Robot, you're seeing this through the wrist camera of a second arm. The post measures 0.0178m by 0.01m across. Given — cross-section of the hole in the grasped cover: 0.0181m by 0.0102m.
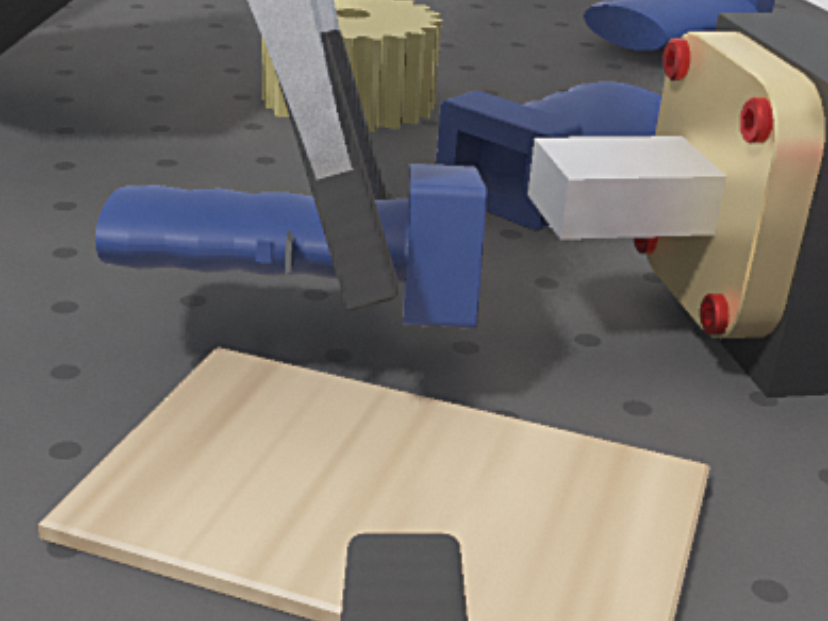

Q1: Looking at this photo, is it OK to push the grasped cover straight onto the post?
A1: No. Tilt the grasped cover's rear end 5 degrees down in the image and 11 degrees toward the camera, pivoting on its leading end. Twist it 15 degrees clockwise, as seen from its rear end. Move the grasped cover 8.5 mm up in the image and 5.9 mm away from the camera. Then guide it straight on.
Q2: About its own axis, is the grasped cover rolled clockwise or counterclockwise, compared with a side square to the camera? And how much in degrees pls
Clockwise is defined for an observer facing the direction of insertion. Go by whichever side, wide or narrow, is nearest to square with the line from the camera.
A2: Clockwise, 10 degrees
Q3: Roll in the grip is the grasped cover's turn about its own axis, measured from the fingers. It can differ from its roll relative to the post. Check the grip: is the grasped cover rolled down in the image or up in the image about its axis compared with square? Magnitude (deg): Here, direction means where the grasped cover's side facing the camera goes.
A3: 0 degrees
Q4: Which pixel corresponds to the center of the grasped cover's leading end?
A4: (476, 243)
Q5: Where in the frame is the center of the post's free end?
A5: (547, 187)
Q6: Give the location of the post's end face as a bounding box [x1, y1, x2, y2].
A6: [527, 138, 569, 239]
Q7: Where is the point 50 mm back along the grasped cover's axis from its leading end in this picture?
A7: (152, 226)
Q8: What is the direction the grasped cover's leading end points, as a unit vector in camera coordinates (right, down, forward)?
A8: [1.00, 0.05, 0.00]
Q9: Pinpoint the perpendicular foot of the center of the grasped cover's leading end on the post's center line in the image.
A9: (465, 189)
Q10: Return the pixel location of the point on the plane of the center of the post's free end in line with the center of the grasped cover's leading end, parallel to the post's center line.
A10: (560, 241)
